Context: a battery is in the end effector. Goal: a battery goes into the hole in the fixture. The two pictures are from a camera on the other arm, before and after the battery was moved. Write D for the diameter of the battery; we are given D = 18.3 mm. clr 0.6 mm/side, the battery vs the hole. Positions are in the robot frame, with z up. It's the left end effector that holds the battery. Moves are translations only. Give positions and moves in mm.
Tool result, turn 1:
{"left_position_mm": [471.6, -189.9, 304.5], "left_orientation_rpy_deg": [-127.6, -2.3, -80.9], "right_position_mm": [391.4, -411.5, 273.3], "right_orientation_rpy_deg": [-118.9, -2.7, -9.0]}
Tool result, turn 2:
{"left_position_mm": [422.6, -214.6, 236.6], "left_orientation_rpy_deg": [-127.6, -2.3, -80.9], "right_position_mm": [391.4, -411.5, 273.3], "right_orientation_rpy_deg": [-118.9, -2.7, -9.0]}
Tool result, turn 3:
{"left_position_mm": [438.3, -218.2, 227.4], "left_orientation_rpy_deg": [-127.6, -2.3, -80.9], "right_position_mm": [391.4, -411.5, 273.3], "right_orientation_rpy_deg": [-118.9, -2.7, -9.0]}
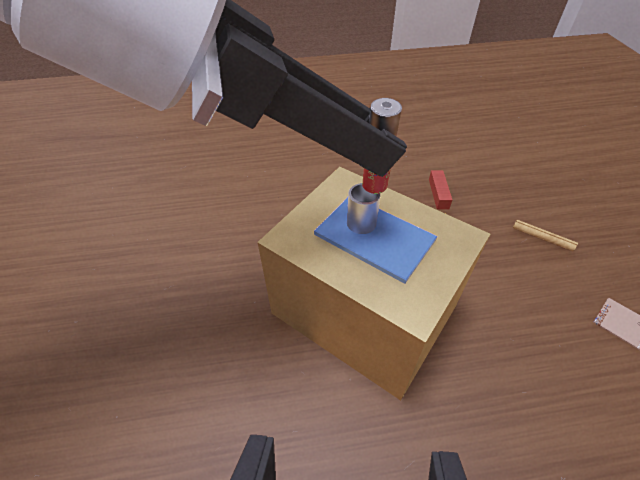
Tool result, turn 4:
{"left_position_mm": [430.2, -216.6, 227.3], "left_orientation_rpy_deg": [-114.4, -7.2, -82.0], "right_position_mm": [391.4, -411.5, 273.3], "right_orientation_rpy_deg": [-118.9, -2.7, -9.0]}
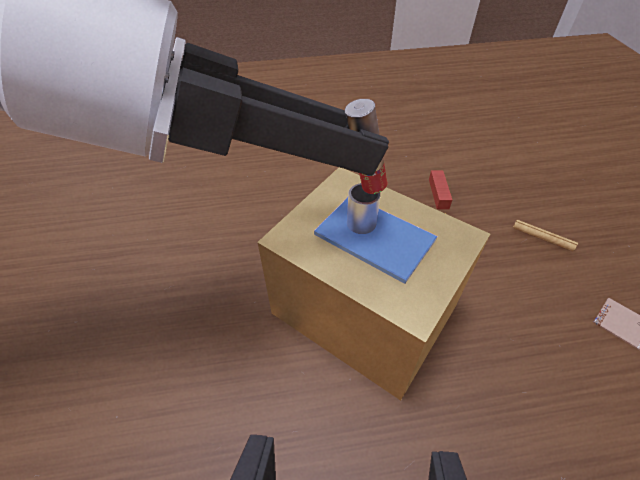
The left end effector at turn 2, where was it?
[422.6, -214.6, 236.6]
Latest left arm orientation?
[-114.4, -7.2, -82.0]
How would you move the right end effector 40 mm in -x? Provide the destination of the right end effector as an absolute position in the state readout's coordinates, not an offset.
[351.4, -411.5, 273.3]
